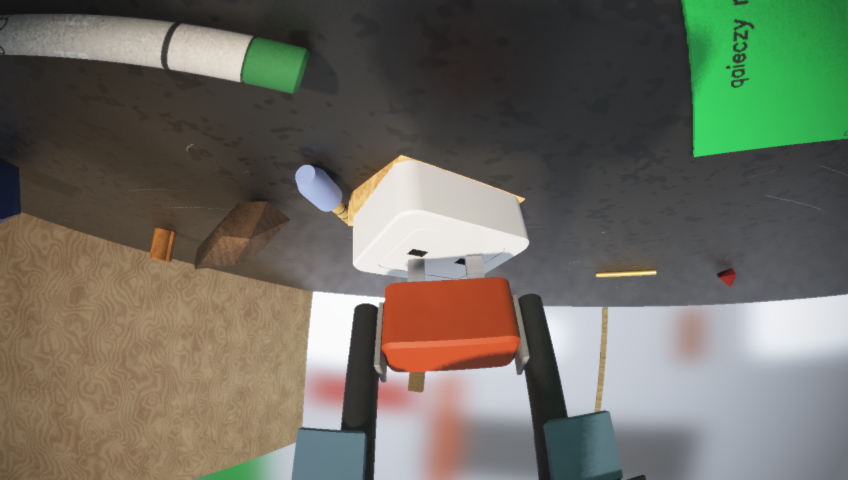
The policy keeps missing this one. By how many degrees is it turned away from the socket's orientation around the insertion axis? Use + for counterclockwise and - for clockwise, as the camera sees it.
34°
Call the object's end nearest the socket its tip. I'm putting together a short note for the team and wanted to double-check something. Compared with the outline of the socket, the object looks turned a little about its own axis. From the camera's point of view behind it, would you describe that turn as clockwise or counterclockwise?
Counterclockwise
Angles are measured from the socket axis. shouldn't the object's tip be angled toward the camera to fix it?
yes
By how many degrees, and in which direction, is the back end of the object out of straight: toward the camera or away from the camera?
17°, toward the camera
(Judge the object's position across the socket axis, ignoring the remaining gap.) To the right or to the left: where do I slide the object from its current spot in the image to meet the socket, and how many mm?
To the left, 1.0 mm
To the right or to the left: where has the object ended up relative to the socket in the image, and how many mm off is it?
To the right, 1.0 mm
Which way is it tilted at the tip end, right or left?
right
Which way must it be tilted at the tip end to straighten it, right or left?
left
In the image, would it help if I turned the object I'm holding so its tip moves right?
No
